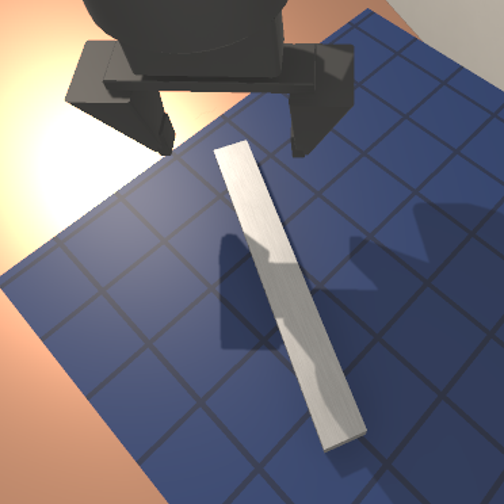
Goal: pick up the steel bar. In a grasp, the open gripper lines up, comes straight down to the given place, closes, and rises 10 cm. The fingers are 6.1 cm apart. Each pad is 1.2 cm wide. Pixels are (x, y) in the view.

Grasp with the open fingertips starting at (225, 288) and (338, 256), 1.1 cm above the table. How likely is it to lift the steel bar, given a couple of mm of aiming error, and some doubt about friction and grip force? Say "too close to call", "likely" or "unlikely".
too close to call
